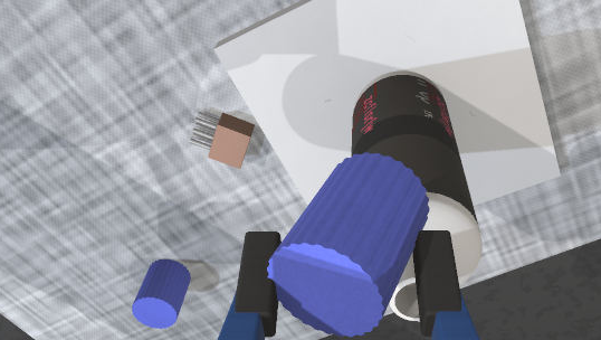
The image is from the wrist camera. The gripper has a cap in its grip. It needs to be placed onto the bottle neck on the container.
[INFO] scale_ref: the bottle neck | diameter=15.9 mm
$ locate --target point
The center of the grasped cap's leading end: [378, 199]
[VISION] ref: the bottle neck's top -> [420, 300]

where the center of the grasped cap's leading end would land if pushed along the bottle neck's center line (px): [377, 182]
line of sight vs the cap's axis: 40°

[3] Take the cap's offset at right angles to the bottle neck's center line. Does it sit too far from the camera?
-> No.

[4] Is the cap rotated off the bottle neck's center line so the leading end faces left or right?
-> right

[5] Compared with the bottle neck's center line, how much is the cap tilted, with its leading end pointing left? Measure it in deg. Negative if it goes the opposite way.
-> -21
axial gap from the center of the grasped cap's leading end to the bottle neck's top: 6.4 mm

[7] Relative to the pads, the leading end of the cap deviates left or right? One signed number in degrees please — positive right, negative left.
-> 22
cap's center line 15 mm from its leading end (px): [351, 244]
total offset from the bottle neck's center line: 37.1 mm
